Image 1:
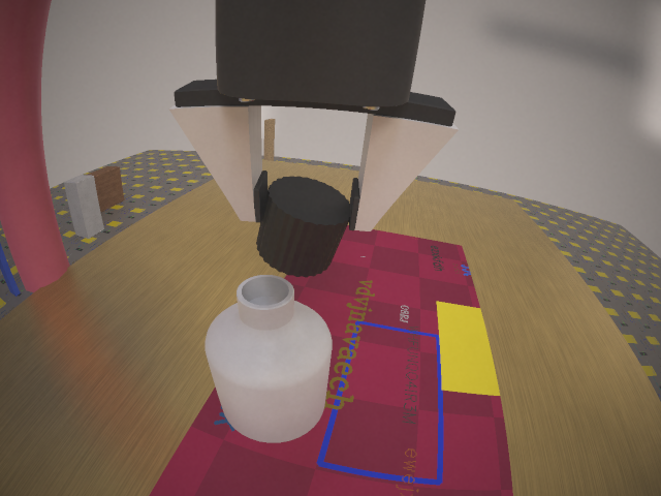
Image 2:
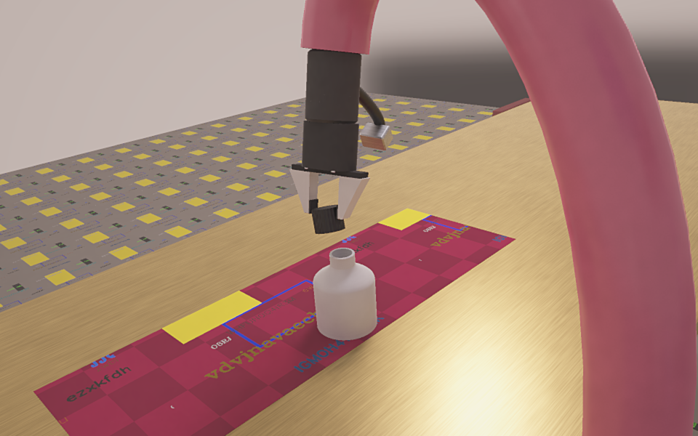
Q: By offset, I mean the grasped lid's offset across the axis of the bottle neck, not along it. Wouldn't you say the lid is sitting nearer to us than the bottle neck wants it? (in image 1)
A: Yes

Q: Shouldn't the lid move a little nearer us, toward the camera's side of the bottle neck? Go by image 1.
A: No

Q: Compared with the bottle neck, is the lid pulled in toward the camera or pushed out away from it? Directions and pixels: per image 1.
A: Pulled in

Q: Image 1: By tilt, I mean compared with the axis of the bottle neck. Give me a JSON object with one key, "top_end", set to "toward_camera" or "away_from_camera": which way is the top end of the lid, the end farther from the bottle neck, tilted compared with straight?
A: {"top_end": "toward_camera"}

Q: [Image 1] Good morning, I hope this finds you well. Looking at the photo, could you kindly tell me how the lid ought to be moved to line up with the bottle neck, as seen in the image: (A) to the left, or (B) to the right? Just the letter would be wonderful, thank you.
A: A

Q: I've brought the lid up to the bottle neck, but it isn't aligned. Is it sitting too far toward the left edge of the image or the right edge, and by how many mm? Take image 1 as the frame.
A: The right edge, 13.6 mm

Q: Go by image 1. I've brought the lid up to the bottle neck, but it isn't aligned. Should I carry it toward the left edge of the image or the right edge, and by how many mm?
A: The left edge, 13.6 mm

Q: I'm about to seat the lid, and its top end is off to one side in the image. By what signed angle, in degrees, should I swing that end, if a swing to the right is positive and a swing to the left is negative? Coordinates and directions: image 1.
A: -12°

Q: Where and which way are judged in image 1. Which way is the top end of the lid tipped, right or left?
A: It's tipped right.
